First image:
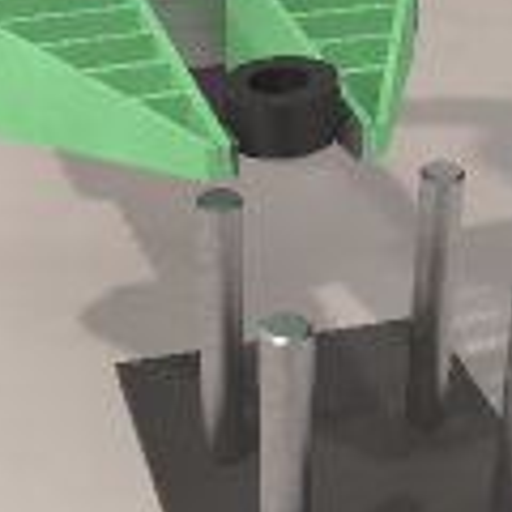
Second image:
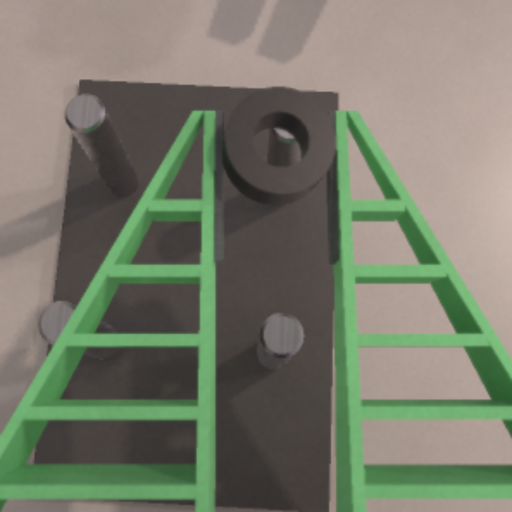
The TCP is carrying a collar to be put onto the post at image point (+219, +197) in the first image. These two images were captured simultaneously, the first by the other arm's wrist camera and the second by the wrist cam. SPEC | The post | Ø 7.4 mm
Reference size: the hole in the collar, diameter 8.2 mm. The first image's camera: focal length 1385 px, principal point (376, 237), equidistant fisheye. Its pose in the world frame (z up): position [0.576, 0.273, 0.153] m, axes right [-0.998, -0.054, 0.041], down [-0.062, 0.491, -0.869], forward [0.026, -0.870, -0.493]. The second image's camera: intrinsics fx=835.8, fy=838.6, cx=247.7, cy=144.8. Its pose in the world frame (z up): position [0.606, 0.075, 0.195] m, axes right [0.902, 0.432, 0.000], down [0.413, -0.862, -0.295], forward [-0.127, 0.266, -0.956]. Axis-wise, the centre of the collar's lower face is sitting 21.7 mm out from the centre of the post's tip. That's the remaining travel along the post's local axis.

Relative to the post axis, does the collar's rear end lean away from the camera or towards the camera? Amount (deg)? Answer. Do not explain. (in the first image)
1 degree towards

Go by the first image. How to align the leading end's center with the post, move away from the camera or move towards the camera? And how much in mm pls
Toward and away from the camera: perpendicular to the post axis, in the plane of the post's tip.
23 mm away

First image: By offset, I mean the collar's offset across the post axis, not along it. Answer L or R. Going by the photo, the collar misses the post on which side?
R

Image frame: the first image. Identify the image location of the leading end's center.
(283, 133)

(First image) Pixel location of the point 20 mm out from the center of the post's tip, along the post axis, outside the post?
(217, 77)

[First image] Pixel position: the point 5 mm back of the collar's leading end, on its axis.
(280, 99)

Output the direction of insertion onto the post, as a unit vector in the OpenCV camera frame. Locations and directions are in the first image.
[-0.04, 0.87, 0.49]

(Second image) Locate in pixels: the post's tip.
(281, 334)

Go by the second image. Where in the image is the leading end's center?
(274, 154)

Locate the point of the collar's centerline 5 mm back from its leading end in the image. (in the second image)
(278, 144)

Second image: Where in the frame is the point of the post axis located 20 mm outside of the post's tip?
(287, 323)

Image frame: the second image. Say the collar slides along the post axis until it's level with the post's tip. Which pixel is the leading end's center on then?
(270, 189)

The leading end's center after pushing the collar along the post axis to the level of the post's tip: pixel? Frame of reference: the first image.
(282, 274)

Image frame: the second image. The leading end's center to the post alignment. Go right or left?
right

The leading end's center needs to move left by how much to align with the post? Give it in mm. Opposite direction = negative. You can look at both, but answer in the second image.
-2
